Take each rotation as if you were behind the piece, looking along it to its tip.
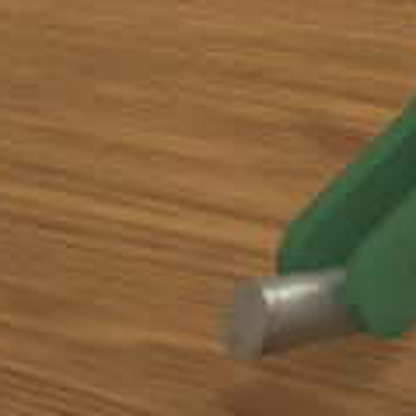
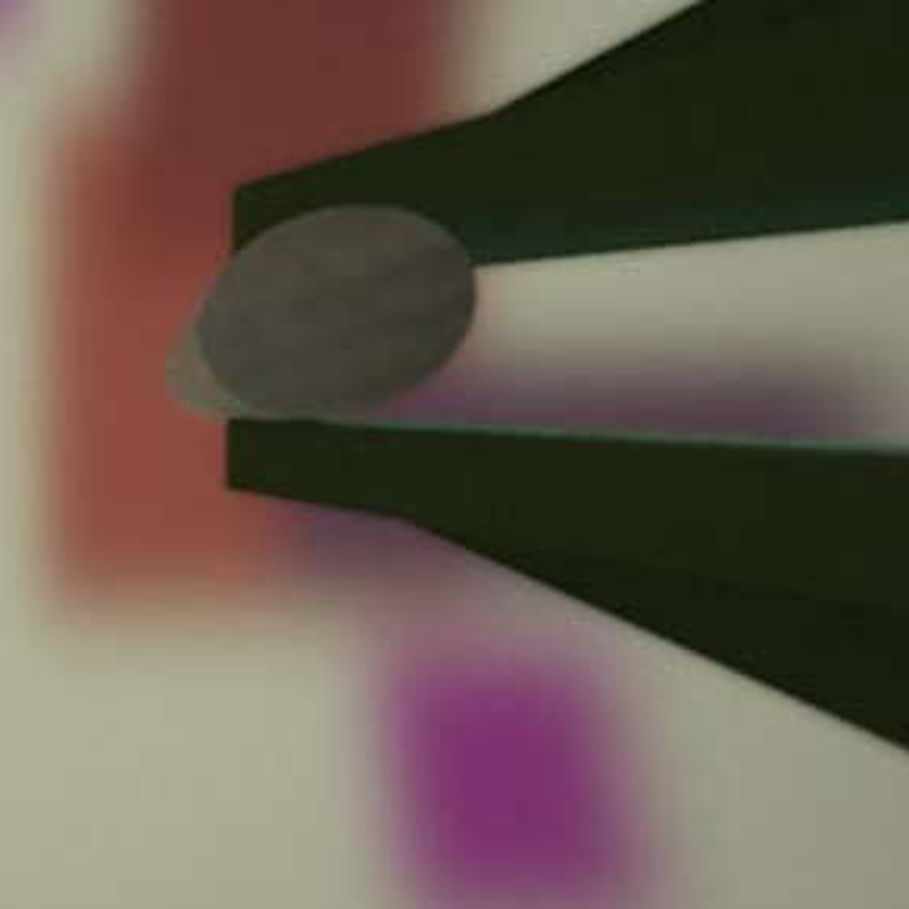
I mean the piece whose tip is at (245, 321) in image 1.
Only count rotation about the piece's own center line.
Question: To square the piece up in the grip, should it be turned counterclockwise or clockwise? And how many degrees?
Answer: Clockwise, 19°
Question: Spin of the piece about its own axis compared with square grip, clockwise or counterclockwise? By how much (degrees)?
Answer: Counterclockwise, 19°
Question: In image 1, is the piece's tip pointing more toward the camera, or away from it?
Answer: Toward
